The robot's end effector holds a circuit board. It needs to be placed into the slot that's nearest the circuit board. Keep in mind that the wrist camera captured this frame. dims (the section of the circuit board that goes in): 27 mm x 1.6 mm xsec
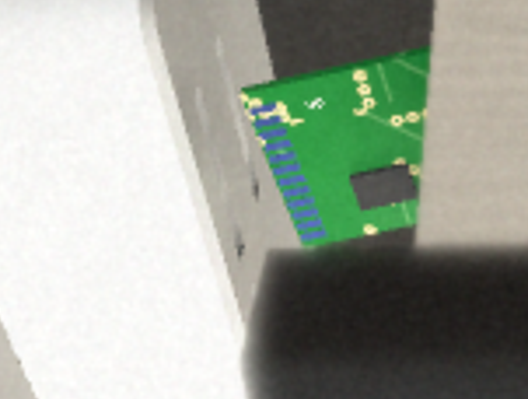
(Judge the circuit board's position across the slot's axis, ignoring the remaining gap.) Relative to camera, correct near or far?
Far

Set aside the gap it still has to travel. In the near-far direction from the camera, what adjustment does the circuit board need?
Move it farther from the camera.

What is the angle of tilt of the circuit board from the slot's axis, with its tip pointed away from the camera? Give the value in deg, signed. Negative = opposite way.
3

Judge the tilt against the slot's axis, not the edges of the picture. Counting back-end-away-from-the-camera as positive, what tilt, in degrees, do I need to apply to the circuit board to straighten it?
3 degrees

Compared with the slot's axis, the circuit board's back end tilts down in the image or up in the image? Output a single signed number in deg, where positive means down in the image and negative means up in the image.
-7

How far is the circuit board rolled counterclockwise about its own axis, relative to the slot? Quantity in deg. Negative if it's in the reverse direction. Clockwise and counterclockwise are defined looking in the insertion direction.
0

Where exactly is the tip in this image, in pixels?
(273, 171)

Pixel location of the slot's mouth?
(220, 177)

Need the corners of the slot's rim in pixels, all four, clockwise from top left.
(199, 85), (244, 246), (240, 261), (194, 98)

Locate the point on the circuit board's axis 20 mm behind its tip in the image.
(415, 140)

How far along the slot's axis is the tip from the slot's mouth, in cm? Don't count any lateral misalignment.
0.85 cm

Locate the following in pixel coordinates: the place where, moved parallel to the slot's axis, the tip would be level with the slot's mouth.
(211, 177)
